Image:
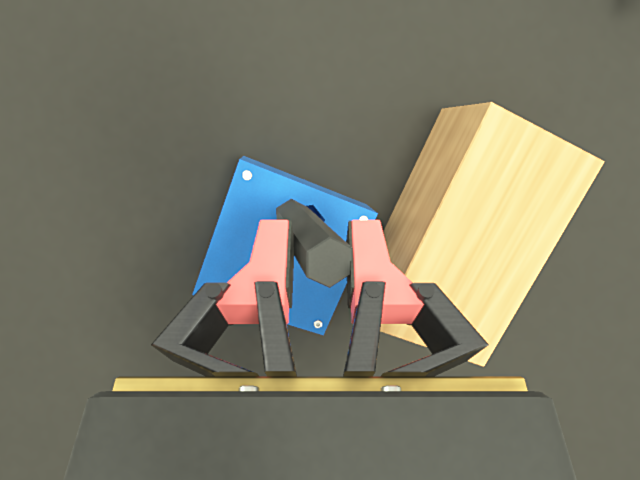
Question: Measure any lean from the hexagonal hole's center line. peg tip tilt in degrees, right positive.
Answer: -7

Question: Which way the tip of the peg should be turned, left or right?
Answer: It should be turned to the right.

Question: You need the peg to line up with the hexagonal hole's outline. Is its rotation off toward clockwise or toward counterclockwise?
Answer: It's off toward counterclockwise.

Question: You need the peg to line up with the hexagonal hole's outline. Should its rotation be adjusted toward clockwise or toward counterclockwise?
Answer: It should be adjusted toward clockwise.

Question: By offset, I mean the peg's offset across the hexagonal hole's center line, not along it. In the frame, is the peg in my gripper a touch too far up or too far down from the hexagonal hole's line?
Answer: up

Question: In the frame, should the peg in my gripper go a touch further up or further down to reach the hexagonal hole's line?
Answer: down

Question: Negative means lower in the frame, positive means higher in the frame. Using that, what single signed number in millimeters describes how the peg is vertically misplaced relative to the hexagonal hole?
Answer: +4 mm

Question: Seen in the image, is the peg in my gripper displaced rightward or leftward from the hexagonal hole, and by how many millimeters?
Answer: Leftward, 7 mm
